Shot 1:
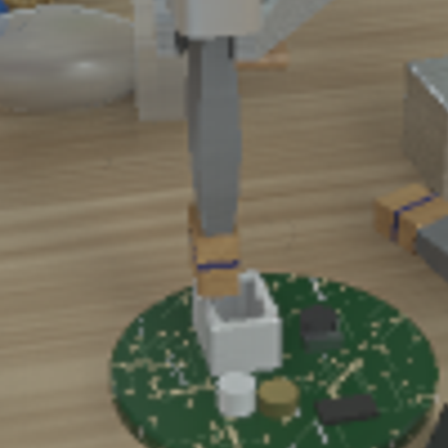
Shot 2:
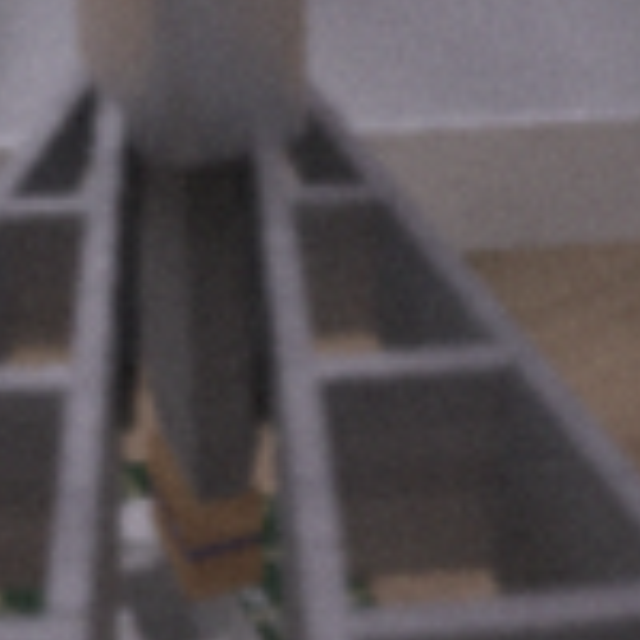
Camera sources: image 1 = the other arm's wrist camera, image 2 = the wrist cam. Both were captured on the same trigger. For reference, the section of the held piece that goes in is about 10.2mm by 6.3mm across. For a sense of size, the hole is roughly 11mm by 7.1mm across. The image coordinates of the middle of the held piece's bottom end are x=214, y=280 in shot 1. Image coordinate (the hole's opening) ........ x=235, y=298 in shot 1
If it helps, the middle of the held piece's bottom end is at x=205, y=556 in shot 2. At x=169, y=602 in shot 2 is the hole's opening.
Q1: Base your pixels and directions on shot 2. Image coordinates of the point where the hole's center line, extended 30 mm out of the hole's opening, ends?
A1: x=155, y=335
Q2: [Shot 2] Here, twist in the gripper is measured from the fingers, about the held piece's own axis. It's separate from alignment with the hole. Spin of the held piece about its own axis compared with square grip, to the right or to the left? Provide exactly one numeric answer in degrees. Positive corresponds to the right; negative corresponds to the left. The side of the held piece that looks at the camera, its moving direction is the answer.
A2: 18
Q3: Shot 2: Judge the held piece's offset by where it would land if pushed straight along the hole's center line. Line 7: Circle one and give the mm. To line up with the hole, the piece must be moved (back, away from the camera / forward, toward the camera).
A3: Forward, toward the camera, 1.5 mm
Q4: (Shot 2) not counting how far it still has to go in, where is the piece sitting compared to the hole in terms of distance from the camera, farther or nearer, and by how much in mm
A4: farther, 1.5 mm
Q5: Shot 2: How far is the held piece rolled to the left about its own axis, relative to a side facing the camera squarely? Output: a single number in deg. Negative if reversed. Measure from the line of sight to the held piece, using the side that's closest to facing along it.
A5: -18
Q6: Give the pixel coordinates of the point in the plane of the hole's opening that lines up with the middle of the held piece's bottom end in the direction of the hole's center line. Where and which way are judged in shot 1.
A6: x=214, y=301
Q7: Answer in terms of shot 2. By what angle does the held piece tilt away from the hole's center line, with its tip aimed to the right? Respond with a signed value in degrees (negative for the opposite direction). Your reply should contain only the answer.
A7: 0
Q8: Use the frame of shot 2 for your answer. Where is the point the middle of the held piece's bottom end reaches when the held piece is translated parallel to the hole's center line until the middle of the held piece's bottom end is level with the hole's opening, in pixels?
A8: x=206, y=589
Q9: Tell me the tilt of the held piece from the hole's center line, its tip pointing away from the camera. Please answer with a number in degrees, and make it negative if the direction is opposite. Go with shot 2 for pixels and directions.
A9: 0
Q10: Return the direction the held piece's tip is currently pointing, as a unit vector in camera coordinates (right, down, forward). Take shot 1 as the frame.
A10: [0.03, 0.88, 0.47]
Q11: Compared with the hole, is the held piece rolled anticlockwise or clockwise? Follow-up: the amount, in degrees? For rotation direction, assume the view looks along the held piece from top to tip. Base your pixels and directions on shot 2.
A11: 4 deg clockwise
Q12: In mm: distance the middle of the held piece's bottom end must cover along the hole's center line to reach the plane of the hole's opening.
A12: 4.1 mm
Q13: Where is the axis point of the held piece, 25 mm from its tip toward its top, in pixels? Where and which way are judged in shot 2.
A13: x=197, y=330
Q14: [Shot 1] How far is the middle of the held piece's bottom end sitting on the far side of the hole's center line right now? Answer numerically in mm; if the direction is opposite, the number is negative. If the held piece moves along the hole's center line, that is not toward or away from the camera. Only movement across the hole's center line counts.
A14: -1.0
